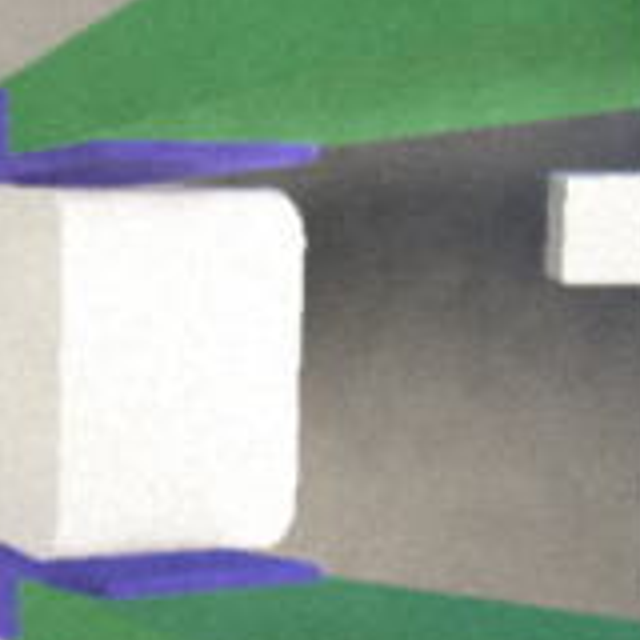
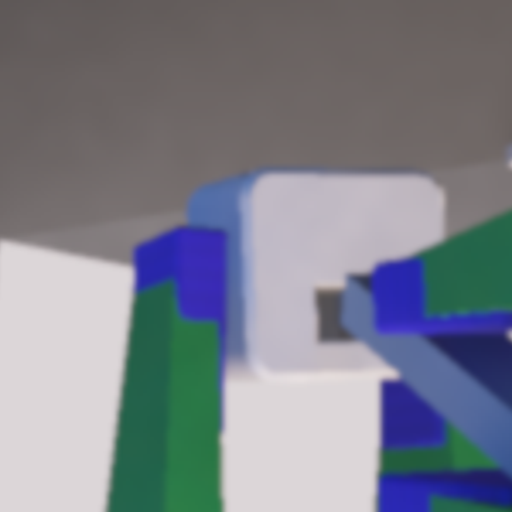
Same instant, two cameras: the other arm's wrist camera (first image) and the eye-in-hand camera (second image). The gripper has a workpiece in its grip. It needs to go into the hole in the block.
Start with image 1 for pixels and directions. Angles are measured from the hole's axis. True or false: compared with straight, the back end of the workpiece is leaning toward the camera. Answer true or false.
true
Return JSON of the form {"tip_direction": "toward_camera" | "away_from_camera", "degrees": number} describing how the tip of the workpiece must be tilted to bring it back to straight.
{"tip_direction": "toward_camera", "degrees": 22}
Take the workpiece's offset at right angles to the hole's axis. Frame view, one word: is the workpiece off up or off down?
up
